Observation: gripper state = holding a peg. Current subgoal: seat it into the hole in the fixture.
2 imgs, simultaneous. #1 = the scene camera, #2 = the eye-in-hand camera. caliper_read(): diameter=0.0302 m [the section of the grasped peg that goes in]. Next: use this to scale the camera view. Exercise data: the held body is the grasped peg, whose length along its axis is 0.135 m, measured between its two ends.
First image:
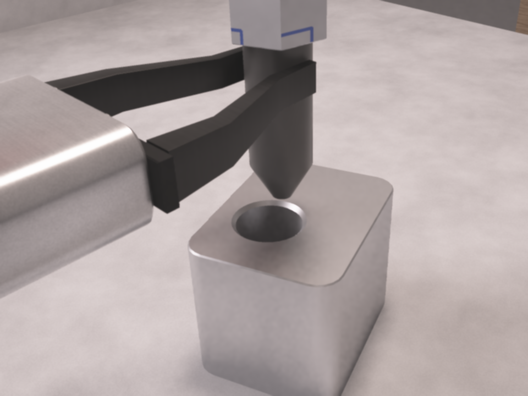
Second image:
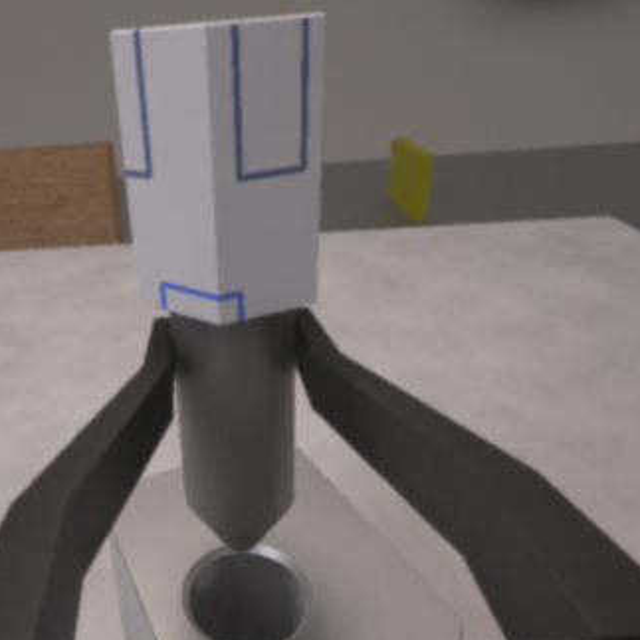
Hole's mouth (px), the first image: (269, 220)
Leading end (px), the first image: (282, 194)
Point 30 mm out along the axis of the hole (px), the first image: (266, 166)
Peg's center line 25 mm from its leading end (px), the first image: (280, 148)
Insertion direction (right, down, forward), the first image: [0.04, 0.85, 0.53]
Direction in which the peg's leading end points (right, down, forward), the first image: [0.04, 0.85, 0.53]
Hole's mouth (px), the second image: (246, 592)
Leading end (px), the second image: (240, 539)
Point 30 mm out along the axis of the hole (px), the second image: (243, 511)
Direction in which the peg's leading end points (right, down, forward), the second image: [0.08, 0.90, 0.43]
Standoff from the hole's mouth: 10.5 mm
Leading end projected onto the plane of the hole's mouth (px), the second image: (242, 565)
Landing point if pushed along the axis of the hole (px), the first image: (282, 212)

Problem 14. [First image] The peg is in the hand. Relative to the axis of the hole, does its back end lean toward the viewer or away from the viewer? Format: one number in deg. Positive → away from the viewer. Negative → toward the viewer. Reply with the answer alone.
0

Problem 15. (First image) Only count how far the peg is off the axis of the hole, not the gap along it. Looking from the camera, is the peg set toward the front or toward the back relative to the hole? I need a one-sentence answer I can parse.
It is set toward the back.

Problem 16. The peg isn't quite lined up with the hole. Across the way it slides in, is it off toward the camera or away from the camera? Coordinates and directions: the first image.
away

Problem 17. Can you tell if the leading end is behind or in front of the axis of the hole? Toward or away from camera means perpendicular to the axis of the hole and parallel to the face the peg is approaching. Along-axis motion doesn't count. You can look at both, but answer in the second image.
Behind

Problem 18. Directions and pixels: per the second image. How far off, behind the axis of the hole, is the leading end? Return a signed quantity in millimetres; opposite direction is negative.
9.6
